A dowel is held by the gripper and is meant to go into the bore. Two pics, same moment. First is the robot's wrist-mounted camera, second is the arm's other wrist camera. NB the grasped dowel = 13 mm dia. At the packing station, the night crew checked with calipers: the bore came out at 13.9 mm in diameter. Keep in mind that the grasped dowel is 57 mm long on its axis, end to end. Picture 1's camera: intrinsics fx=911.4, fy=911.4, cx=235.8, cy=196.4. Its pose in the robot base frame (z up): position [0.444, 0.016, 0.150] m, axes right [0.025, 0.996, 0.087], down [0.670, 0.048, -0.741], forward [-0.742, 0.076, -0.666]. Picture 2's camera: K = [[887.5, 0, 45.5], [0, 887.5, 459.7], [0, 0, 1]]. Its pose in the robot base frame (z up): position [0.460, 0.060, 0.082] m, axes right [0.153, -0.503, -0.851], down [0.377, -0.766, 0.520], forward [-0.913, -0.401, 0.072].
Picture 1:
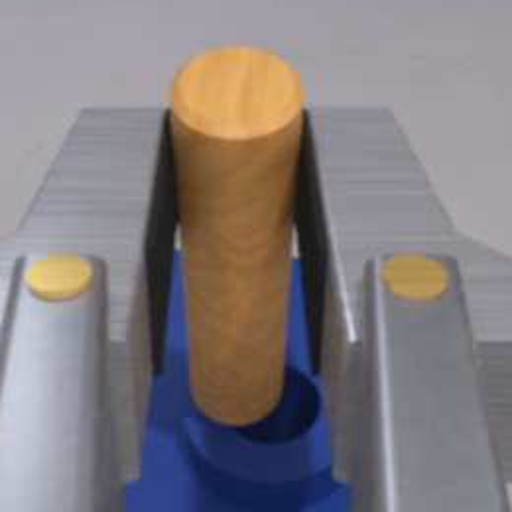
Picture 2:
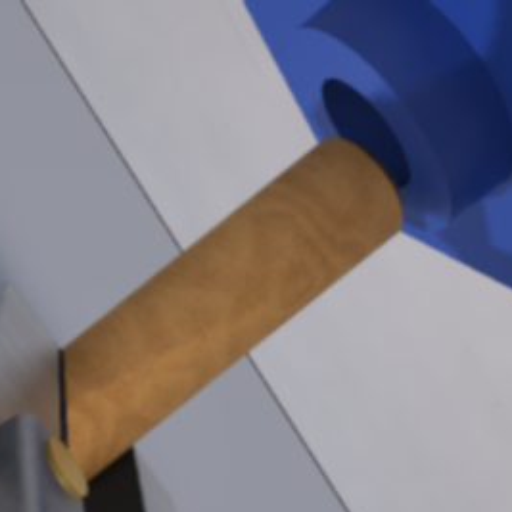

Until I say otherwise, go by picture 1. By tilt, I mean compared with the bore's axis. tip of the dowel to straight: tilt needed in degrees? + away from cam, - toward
-8°
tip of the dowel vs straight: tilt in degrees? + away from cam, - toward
+8°
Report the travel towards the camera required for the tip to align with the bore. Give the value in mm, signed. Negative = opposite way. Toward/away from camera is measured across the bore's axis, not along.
1.8
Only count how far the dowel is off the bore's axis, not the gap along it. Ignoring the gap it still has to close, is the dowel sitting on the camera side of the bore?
No
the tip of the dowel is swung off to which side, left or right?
left
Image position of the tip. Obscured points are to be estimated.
(236, 386)
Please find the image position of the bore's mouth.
(272, 402)
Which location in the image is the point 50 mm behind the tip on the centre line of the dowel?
(236, 135)
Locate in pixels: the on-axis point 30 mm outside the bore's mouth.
(263, 250)
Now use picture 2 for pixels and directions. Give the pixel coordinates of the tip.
(365, 182)
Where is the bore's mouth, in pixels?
(364, 134)
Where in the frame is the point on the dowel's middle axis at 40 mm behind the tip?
(76, 413)
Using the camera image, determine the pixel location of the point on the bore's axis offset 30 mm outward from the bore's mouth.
(137, 319)
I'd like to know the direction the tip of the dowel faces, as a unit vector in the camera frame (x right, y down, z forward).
[0.78, -0.62, -0.01]
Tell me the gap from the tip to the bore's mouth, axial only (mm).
1.9 mm
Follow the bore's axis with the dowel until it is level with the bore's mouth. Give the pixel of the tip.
(379, 170)
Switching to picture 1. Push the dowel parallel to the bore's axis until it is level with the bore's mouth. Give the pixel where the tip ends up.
(237, 395)
